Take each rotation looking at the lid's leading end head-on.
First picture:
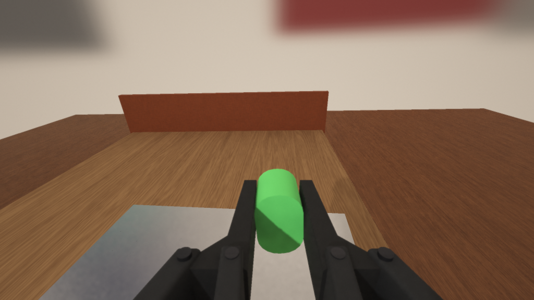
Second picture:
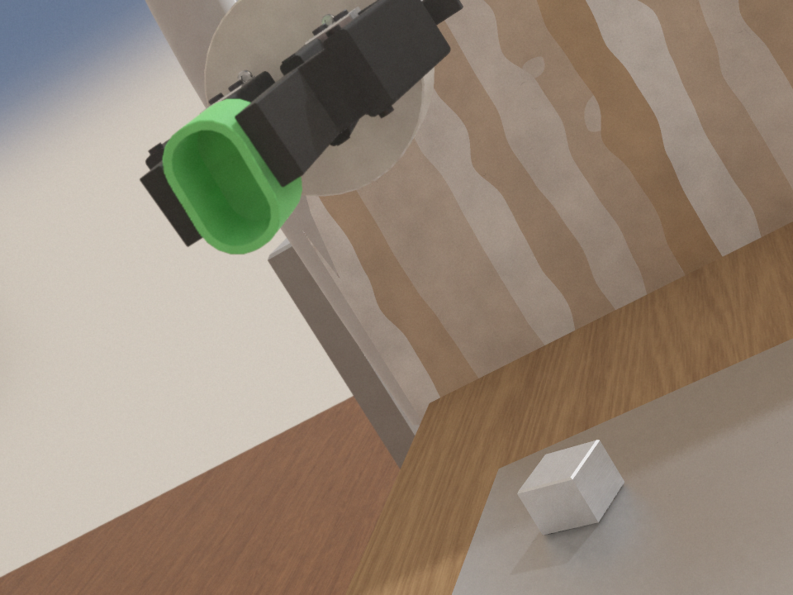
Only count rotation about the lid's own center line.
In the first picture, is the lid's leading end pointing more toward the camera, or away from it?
away
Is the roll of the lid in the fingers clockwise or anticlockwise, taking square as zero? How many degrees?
clockwise, 4°
